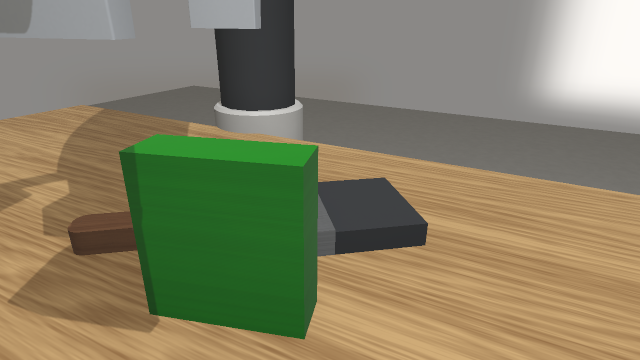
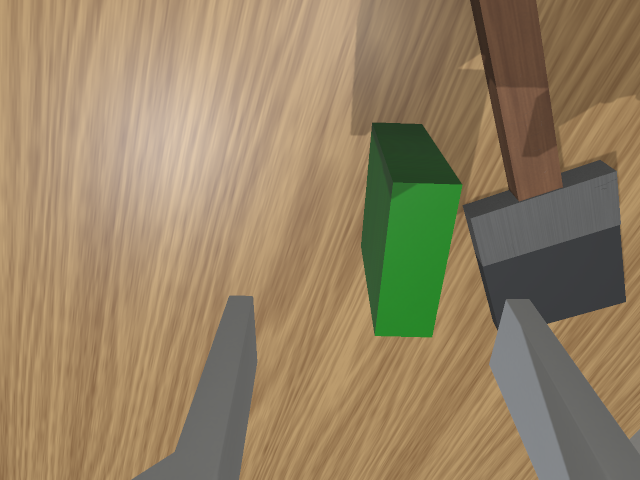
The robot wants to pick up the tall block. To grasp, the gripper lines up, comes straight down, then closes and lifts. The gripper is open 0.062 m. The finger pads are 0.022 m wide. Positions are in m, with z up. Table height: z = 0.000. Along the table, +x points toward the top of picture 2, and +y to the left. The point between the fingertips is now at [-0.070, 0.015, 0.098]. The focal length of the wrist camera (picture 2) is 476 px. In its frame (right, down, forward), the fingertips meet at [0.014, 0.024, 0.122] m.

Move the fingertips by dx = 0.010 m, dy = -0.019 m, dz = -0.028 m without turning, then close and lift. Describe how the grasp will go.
The fingers miss it, and close on air.

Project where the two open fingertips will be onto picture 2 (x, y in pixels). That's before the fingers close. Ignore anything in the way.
[326, 241] and [534, 244]

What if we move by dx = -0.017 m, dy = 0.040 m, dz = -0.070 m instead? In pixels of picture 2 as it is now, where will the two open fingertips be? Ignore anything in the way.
[178, 248] and [333, 250]

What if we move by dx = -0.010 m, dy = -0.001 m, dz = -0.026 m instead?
[271, 299] and [468, 302]

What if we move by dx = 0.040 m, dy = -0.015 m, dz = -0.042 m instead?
[313, 126] and [525, 130]
